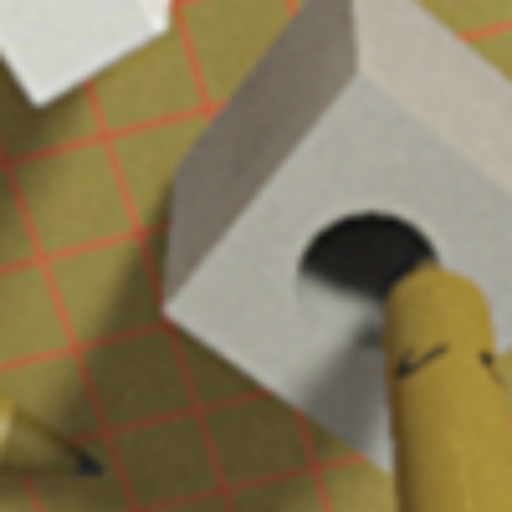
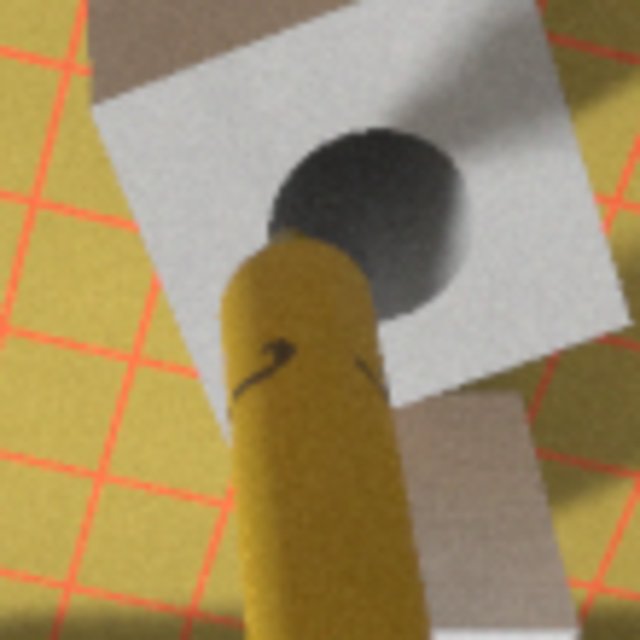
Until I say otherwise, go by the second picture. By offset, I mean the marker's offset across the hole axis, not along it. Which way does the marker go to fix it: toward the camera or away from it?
Away from the camera, 2 mm.
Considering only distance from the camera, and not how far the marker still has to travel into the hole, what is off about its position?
It is too close to the camera
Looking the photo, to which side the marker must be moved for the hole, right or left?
Right
